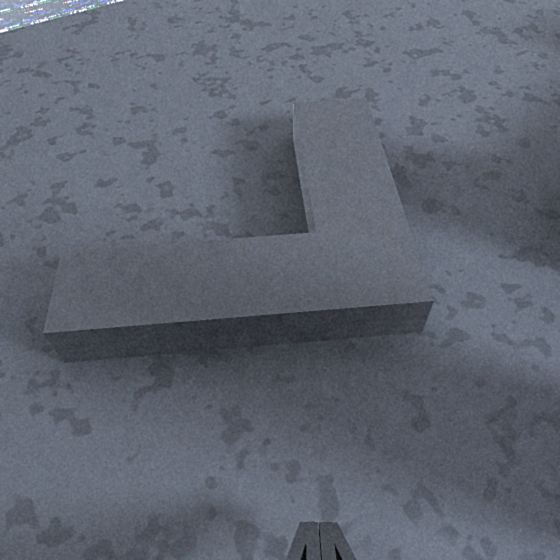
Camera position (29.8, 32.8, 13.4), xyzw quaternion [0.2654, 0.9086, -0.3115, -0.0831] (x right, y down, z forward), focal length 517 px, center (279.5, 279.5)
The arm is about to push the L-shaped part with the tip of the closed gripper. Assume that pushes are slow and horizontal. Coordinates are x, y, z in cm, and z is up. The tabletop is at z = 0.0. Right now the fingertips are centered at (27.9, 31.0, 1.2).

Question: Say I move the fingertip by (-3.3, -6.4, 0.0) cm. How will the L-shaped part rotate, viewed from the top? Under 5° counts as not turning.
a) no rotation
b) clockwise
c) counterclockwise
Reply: a

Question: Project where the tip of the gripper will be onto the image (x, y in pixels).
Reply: (288, 272)

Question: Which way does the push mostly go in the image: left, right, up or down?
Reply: up
